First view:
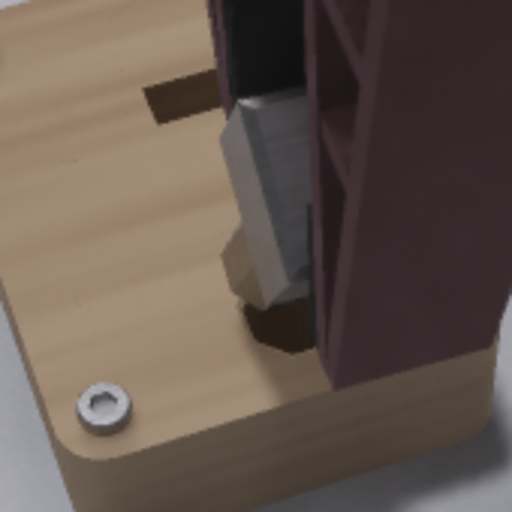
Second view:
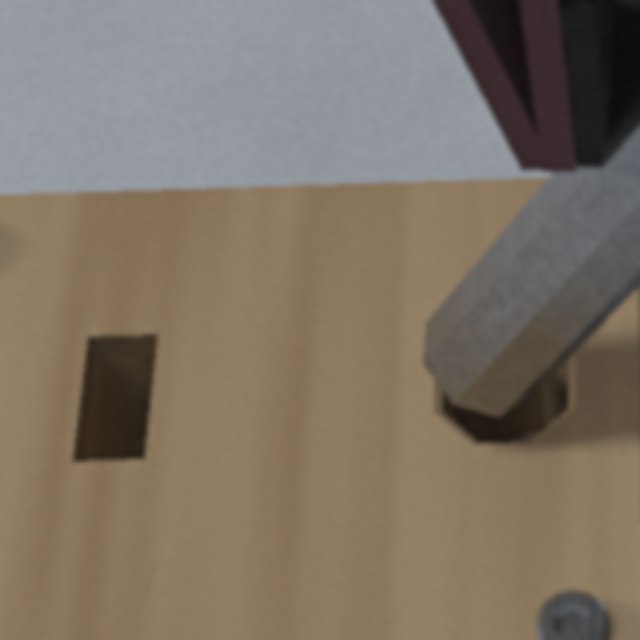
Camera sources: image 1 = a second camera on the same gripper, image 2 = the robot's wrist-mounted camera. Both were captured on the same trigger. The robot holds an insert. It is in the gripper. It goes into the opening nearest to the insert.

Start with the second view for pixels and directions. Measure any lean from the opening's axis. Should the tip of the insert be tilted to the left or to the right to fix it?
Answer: The tip should be tilted to the right.
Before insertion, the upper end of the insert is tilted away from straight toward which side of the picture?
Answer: Right
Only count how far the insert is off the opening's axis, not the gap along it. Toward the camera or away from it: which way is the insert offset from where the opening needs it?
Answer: Toward
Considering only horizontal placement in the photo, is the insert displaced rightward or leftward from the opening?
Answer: It's displaced leftward.
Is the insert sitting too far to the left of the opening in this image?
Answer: Yes
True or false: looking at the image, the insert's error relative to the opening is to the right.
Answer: False
